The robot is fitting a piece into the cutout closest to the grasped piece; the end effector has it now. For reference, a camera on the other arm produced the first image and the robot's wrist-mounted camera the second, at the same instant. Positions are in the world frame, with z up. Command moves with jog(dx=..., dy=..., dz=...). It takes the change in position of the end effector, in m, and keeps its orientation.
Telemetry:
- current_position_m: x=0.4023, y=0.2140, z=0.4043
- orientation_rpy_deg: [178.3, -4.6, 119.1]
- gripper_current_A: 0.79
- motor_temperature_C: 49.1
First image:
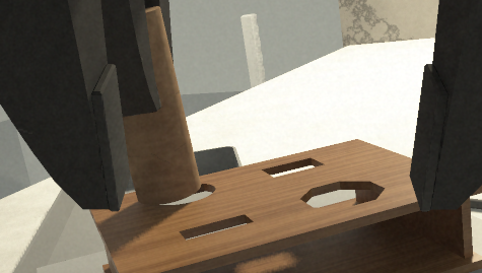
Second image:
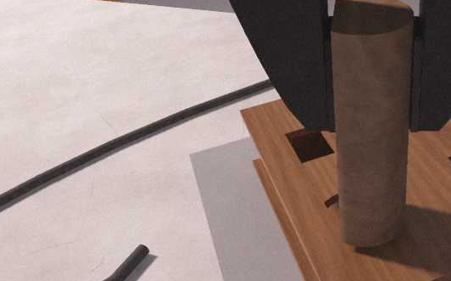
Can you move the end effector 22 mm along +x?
jog(dx=0.0220, dy=0.0000, dz=0.0000)
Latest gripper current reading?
0.79 A
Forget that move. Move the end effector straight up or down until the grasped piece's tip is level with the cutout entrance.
jog(dx=0.0000, dy=0.0000, dz=-0.0022)
